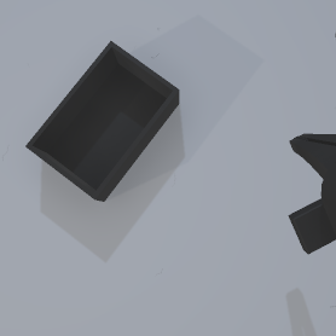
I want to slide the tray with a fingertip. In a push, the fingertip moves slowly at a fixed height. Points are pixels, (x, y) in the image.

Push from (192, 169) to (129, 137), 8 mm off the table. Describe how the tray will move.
It slides along with almost no turn.

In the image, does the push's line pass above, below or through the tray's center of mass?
Through it

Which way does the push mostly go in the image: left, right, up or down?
left
